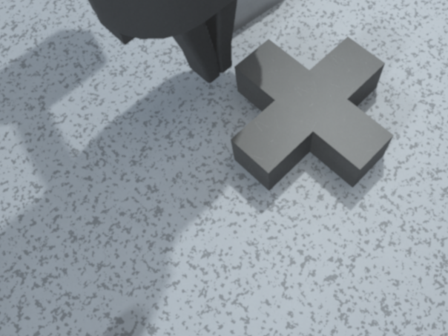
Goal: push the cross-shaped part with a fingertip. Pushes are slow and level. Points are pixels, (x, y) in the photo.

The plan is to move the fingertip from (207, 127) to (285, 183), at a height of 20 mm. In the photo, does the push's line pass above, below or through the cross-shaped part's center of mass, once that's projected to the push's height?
Below it

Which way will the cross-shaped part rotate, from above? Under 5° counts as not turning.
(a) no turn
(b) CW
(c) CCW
c
